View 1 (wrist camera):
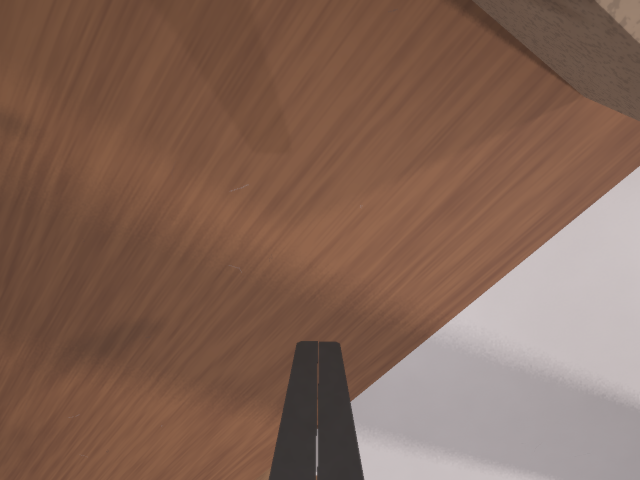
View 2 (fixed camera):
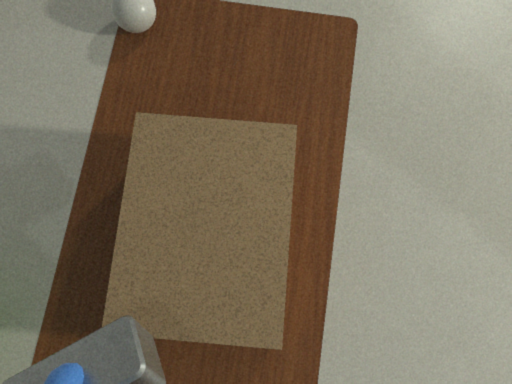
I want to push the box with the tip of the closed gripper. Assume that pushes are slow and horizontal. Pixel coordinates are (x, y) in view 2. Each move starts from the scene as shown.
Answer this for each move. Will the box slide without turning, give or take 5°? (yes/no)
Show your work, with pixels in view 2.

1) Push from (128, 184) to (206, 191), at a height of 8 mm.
Center of mass: (209, 230)
Looking along the push, its line passes 35 mm left of the center of mass.
Pushing on the left turns it clockwise.
Answer: no

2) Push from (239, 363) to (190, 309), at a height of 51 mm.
Center of mass: (209, 230)
Looking along the push, its line passes 44 mm left of the center of mass.
Pushing on the left turns it clockwise.
Answer: no

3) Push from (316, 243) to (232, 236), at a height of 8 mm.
Center of mass: (209, 230)
The line of the push goes through the center of mass.
That leaves almost no lever to turn it.
Answer: yes

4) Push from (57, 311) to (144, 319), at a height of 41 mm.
Center of mass: (209, 230)
Looking along the push, its line passes 64 mm right of the center of mass.
Pushing on the right turns it counterclockwise.
Answer: no

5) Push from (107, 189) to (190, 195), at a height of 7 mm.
Center of mass: (209, 230)
Looking along the push, its line passes 30 mm left of the center of mass.
Pushing on the left turns it clockwise.
Answer: no

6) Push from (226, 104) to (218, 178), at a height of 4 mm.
Center of mass: (209, 230)
Looking along the push, its line passes 1 mm right of the center of mass.
That leaves almost no lever to turn it.
Answer: yes

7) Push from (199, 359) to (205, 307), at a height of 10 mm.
Center of mass: (209, 230)
The line of the push goes through the center of mass.
That leaves almost no lever to turn it.
Answer: yes

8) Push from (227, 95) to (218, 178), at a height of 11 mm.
Center of mass: (209, 230)
Looking along the push, its line passes 1 mm right of the center of mass.
That leaves almost no lever to turn it.
Answer: yes
